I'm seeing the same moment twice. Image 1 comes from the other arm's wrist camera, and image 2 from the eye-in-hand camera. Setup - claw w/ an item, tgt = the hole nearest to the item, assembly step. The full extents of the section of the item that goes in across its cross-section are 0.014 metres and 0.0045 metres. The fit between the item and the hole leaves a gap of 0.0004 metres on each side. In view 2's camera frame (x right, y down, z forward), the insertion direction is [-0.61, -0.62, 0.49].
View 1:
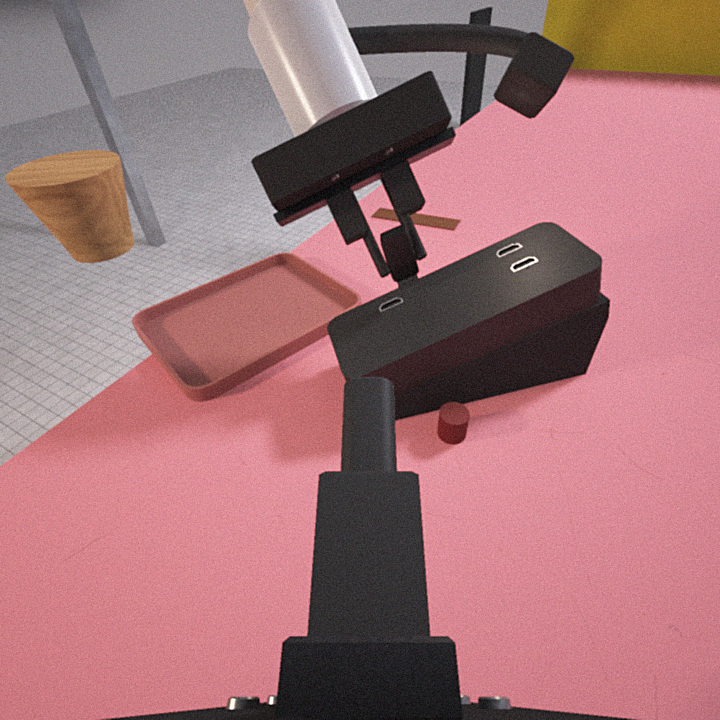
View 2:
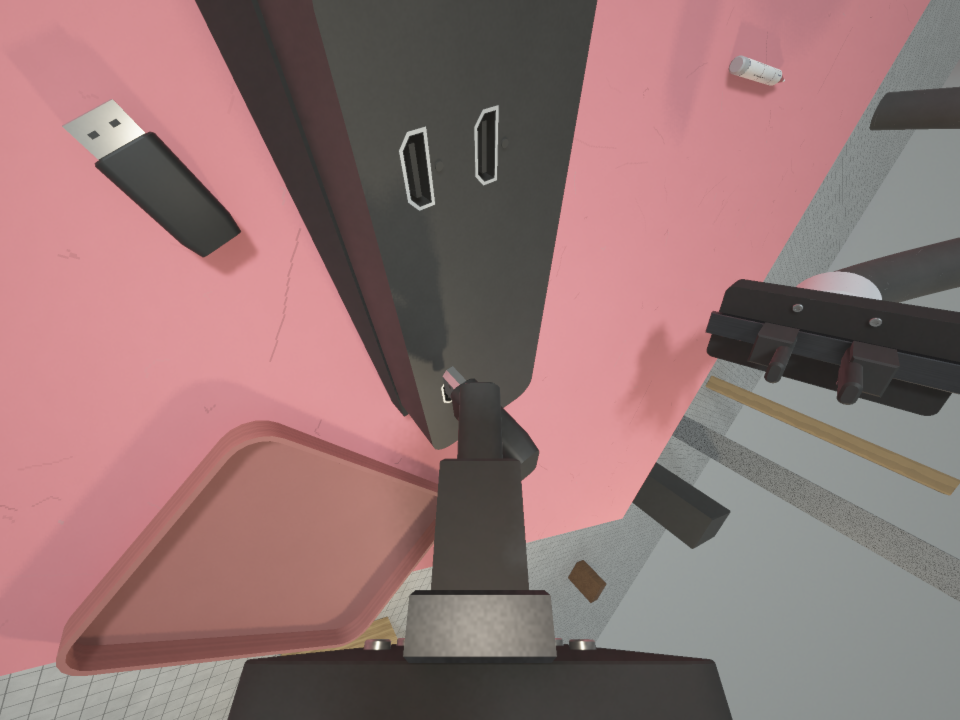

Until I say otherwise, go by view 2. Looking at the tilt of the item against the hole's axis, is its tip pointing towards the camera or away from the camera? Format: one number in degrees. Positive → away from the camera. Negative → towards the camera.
2
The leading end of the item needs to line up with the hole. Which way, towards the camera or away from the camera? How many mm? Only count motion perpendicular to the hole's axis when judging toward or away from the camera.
15.8 mm away
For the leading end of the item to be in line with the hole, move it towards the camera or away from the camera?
Away
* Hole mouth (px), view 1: (390, 303)
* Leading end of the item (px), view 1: (408, 285)
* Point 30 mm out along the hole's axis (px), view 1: (376, 268)
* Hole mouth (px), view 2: (449, 390)
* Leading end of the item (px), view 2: (448, 381)
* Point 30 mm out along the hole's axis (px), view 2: (497, 445)
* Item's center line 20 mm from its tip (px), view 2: (483, 419)
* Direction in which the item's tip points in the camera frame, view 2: [-0.61, -0.60, 0.52]
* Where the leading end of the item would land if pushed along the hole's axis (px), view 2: (440, 371)
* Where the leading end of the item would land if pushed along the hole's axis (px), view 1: (410, 291)
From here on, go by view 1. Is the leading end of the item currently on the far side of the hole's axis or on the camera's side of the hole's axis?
Far side
